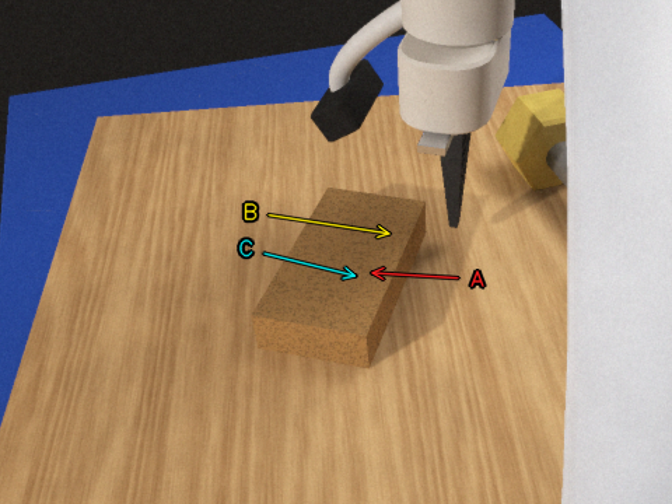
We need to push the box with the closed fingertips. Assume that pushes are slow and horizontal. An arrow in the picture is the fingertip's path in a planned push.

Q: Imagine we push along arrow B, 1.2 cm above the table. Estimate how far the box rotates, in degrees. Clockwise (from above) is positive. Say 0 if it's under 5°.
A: 34
